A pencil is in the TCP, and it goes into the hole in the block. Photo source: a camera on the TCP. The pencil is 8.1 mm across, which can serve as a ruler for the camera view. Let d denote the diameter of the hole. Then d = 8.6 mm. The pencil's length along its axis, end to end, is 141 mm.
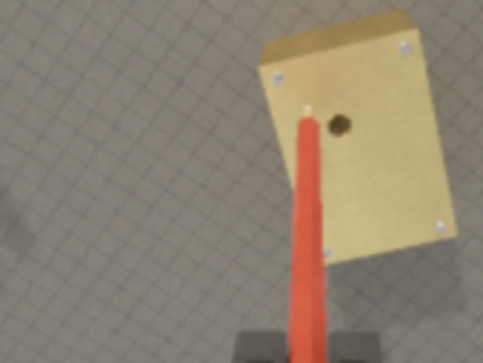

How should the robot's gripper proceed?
Tilt the pencil's rear end 7 deg to the near side, pivoting on its leading end. Shift the pencil 11 mm right and 8 mm to the far side. Then guide it straight in.
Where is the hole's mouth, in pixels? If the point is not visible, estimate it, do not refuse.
[339, 126]
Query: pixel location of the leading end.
[308, 106]
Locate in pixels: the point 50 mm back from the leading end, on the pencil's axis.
[308, 179]
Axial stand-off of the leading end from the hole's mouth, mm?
Unclear at this size: about 0 to 14 mm. A closer look would help.
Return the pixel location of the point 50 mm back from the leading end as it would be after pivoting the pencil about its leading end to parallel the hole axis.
[307, 161]
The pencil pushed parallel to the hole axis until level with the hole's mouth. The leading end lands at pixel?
[308, 106]
